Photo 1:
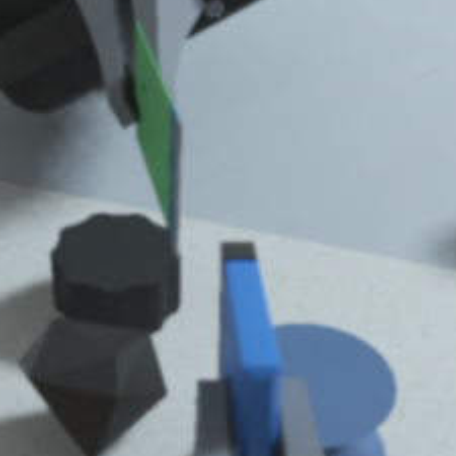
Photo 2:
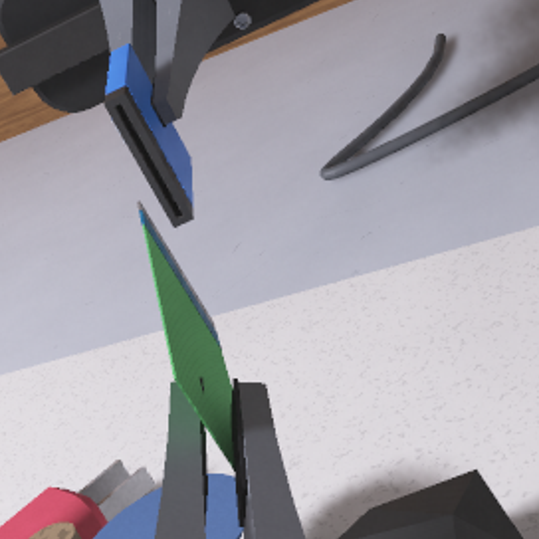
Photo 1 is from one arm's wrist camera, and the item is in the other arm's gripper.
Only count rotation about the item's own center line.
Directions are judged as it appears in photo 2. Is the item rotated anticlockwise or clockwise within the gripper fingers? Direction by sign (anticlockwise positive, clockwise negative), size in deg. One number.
+30

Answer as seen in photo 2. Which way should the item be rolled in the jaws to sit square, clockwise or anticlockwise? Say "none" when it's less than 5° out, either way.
Clockwise

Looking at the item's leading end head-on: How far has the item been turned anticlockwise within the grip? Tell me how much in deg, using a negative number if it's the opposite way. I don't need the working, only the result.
-30
